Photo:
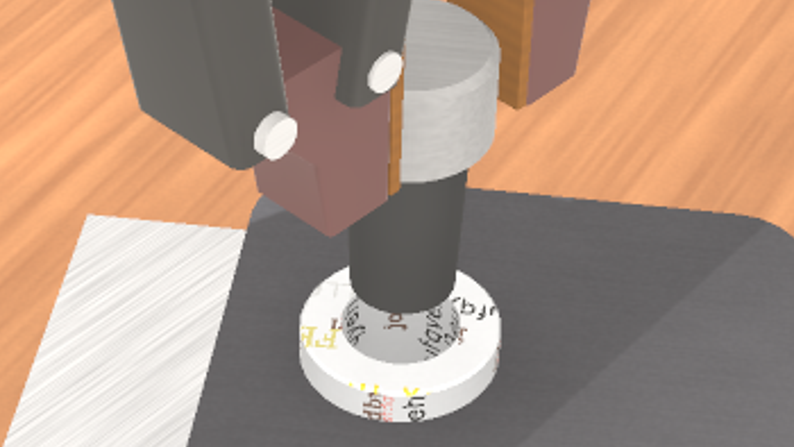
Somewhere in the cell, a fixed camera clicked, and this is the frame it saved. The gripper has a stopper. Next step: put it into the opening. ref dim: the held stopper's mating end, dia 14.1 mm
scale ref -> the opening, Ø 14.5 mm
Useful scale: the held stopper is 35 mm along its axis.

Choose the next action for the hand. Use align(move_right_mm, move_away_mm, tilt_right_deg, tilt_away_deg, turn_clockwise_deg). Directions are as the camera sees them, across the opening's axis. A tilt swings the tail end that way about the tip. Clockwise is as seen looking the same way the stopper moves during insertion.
align(0.0, 0.0, 0, 0, 0)
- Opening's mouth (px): [401, 321]
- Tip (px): [402, 278]
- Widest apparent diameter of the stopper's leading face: 106 px
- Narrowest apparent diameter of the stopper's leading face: 71 px
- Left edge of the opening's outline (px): [341, 320]
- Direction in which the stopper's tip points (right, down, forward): [-0.08, 0.81, 0.57]
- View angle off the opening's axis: 46.9 degrees
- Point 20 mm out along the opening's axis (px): [406, 195]
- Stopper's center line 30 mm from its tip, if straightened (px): [410, 78]
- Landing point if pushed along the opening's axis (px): [401, 321]
